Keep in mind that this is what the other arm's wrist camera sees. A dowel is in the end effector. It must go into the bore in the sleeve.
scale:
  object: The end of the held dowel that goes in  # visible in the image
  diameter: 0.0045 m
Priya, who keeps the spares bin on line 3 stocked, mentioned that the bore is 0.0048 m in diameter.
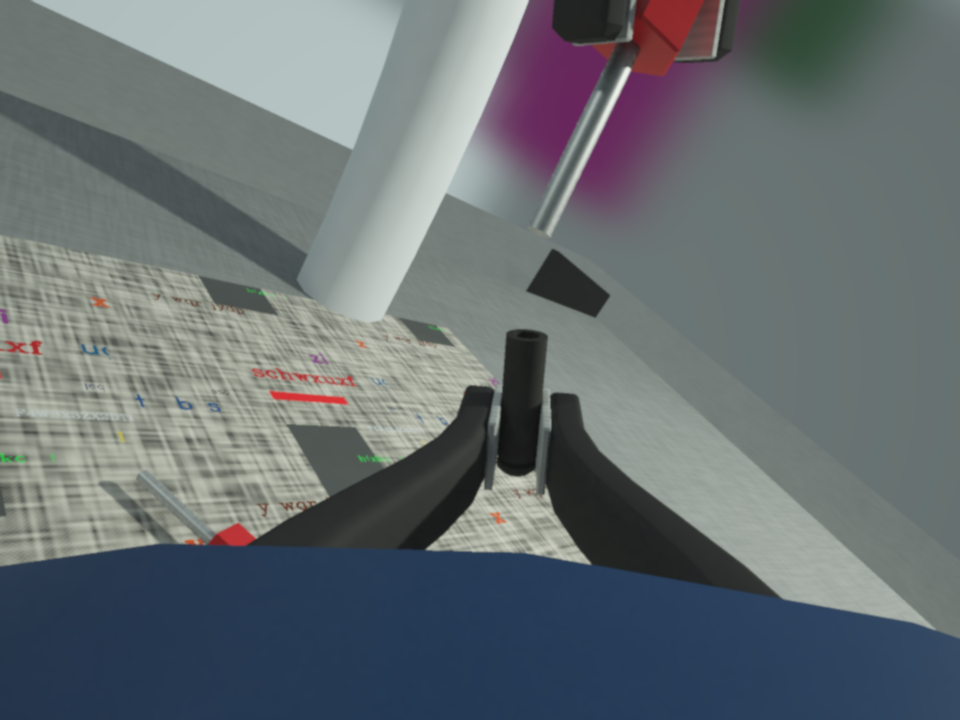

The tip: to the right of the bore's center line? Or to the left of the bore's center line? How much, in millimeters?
Right, 0.5 mm

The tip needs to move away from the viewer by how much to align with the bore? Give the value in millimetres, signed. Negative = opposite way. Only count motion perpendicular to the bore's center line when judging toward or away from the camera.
-2.9

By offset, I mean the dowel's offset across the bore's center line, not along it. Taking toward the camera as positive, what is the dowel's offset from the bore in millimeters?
-2.9 mm

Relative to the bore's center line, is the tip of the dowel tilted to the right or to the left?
Left

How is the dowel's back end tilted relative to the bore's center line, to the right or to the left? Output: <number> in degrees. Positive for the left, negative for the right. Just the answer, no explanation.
-21

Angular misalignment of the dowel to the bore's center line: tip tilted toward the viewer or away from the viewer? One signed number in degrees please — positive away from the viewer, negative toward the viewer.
-22

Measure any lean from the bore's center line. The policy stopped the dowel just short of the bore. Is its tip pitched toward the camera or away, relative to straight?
Its tip is pitched toward the camera.

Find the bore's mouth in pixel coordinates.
[527, 334]

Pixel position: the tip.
[538, 232]

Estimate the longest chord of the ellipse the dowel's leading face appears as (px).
25 px

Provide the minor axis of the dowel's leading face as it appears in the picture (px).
6 px

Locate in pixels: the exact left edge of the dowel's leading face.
[527, 227]

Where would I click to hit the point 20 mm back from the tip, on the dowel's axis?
[587, 132]

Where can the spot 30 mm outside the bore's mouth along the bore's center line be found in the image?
[541, 164]

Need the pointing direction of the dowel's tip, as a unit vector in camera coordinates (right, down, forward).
[-0.44, 0.90, -0.02]

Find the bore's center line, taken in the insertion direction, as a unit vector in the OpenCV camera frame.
[-0.06, 0.95, 0.32]

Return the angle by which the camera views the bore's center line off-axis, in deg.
74°

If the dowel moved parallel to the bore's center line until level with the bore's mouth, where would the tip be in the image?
[530, 330]

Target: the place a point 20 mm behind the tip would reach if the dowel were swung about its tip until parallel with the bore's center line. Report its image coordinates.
[548, 112]
